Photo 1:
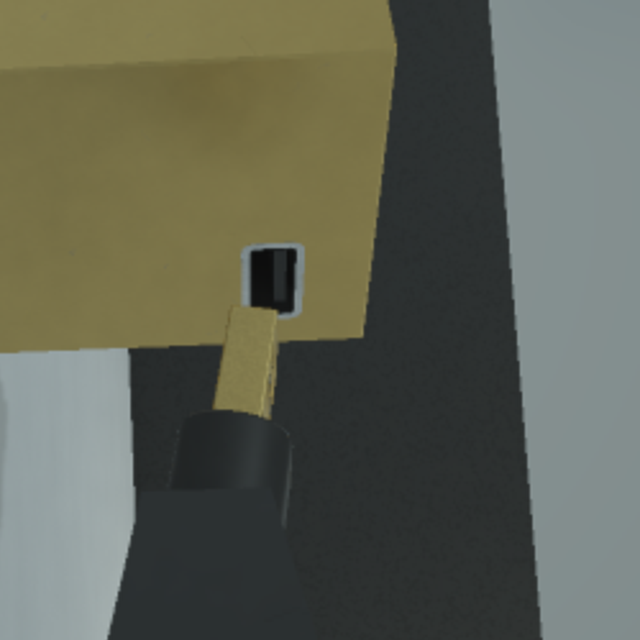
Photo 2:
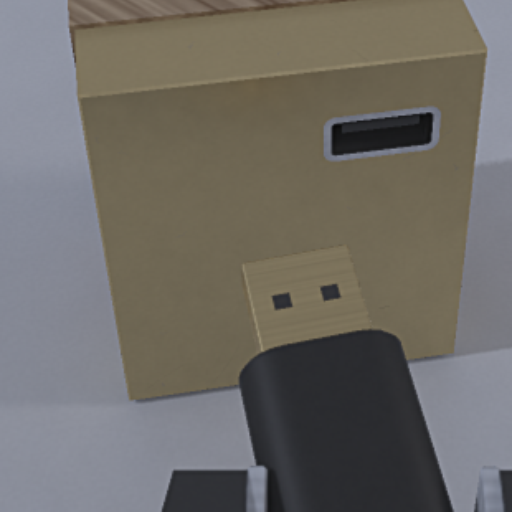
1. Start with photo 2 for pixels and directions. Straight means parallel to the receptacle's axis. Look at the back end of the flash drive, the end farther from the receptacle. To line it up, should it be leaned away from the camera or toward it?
Toward it
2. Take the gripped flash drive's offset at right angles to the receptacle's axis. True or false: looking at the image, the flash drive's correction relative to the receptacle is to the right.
True
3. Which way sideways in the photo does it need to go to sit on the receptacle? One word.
right
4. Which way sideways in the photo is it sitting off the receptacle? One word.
left
